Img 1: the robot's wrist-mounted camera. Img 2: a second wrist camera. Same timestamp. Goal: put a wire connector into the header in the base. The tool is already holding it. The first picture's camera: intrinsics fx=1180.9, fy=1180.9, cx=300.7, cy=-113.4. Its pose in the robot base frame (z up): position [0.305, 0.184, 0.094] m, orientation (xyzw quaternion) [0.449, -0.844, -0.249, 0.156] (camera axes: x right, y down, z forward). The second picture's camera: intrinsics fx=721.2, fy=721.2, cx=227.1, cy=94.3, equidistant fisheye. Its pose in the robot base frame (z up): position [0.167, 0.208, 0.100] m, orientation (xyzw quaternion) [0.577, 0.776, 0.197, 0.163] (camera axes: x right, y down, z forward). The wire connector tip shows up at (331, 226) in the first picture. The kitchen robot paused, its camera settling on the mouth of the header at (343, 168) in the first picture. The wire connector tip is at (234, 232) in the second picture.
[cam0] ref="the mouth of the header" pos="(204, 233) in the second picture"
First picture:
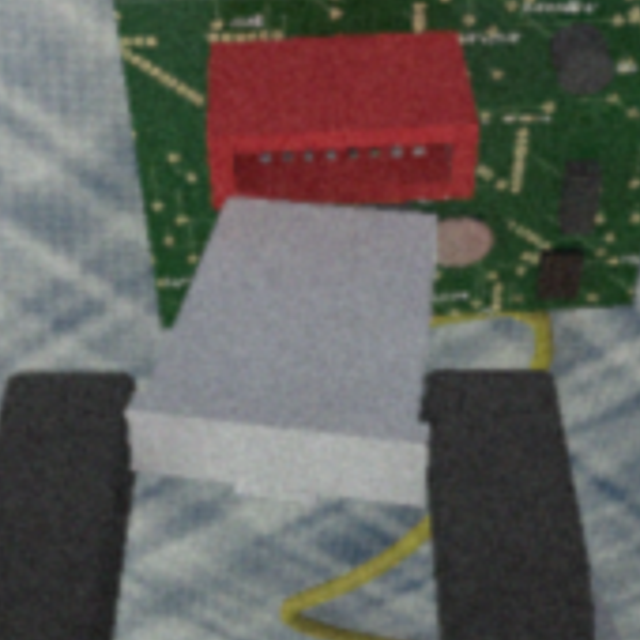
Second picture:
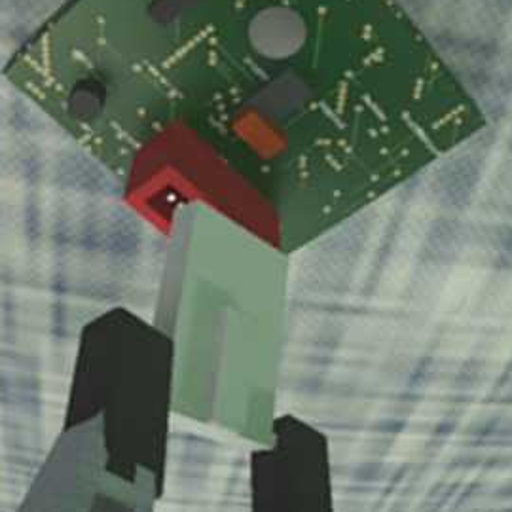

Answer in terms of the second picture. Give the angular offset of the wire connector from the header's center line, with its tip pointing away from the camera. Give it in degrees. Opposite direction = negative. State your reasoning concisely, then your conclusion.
If it were straight, the wire connector would be seen about 41° from end-on
It's seen about 61° from end-on
Its rear end leans 61 - 41 = 20° further from the camera, so its tip points nearer to the camera
So: -20
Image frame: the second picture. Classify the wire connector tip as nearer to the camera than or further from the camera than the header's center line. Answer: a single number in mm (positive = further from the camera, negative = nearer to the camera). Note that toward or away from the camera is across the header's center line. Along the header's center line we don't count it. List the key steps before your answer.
The second picture: tip at (234, 232), header at (204, 233)
The first picture: tip at (331, 226), header at (343, 168)
Let g be the gap along the axis, d the offset away from the second picture's camera, and s the offset to the right in the second picture
s ≈ 4.3 mm
In the second picture it looks -0.4 mm out along the axis: 0.65 g + 0.76 d - 0.02 s = -0.4
In the first picture it looks 5.0 mm out along the axis: 0.74 g - 0.5 d + 0.45 s = 5.0
Solving: g = 2.4 mm, d = -2.5 mm
So: -2.5
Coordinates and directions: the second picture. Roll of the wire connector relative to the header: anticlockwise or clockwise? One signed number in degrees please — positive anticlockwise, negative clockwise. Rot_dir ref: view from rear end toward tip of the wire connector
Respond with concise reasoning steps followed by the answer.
Across its tip, its midline runs from (186, 202) to (277, 260)
Matched to the header, that would run from (186, 202) to (278, 260)
So it's rolled about 0°
So: 0
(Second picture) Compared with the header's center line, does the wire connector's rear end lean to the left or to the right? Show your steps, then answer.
Tip at (234, 232)
20 mm back along its center line: (215, 367)
If it were straight, that would be at (231, 340)
The difference has a component of 13.9 px to the left
At about 8.14 px/mm, that's 13.9 / 8.14 = 1.7 mm
Its rear end leans asin(1.7 / 20) = 5° that way, so its tip points to the right
So: left
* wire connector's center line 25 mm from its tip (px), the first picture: (283, 420)
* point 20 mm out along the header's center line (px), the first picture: (361, 366)
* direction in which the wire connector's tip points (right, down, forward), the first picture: [0.16, -0.28, 0.95]
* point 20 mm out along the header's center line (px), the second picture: (196, 336)
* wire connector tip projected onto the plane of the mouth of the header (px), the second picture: (235, 221)
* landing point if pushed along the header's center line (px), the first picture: (329, 204)
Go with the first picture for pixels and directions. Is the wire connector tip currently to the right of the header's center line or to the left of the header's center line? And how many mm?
left, 1.5 mm
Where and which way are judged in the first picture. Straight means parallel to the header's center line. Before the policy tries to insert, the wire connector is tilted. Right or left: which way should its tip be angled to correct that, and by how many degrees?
Left, 10 degrees
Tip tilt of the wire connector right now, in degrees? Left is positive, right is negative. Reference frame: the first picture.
-10°
